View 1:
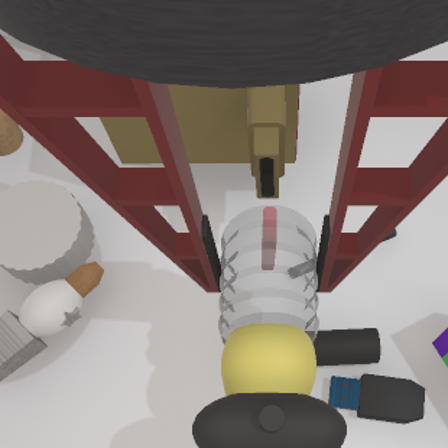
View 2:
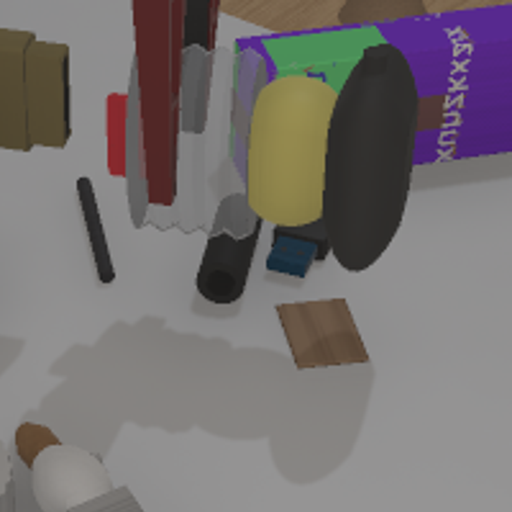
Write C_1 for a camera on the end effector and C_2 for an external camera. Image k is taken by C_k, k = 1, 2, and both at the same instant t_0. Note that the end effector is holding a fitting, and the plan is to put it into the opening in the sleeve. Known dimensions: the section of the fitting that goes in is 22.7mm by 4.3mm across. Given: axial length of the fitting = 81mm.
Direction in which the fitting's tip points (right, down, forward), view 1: [0.00, -0.94, 0.34]
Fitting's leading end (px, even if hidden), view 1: (268, 224)
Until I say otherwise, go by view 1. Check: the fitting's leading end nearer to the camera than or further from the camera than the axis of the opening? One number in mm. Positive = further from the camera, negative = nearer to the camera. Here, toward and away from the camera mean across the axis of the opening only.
9
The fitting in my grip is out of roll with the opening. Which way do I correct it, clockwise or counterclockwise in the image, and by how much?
Counterclockwise, by 3°.
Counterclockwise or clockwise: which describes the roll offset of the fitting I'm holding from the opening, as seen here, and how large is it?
Clockwise, 3°.
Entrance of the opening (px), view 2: (66, 97)
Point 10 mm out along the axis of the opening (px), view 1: (267, 205)
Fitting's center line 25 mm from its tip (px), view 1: (268, 292)
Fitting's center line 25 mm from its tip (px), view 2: (199, 143)
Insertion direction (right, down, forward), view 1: [-0.01, -0.95, 0.30]
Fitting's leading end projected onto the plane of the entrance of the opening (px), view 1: (268, 193)
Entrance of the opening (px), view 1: (267, 178)
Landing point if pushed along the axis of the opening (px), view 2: (67, 129)
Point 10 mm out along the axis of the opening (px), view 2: (102, 102)
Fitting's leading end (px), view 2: (108, 134)
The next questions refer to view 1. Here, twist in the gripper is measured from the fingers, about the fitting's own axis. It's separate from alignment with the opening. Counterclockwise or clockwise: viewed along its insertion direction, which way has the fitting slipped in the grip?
It has slipped clockwise in the grip.
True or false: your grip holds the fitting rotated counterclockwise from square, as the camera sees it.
False
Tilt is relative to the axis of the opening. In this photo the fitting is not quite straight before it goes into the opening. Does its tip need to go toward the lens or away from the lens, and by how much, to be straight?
Toward the lens, 2°
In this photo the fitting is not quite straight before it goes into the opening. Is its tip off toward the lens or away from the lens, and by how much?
Away from the lens, 2°
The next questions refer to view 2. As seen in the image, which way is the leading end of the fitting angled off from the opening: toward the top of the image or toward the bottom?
bottom
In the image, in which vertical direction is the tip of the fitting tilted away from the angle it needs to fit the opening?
Down
